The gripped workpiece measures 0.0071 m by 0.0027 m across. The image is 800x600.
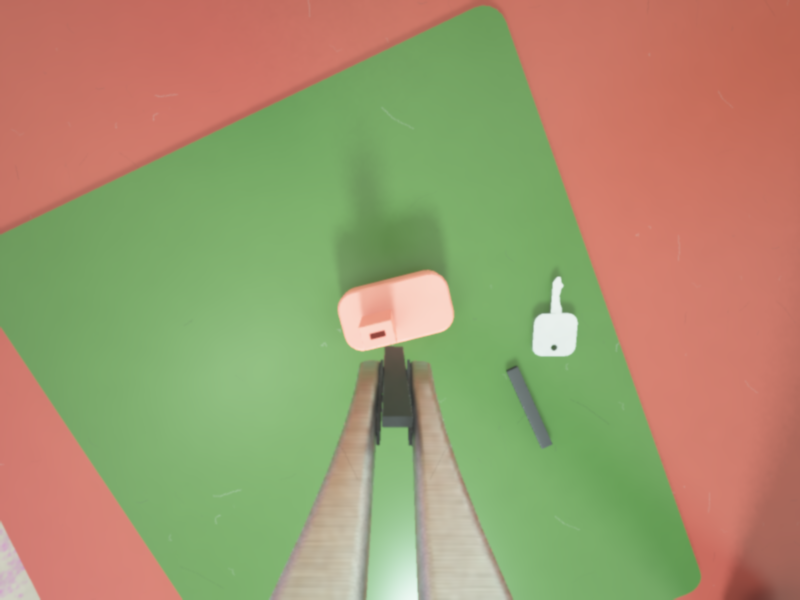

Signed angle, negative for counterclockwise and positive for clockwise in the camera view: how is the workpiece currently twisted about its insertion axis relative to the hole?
15°
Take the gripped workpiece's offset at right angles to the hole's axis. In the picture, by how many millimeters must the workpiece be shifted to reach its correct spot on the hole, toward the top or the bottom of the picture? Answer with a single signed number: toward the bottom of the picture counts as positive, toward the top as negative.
+2 mm
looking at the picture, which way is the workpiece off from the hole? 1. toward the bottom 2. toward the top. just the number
2
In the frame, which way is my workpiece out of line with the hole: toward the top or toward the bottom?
top
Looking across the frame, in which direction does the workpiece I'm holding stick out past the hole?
To the right.
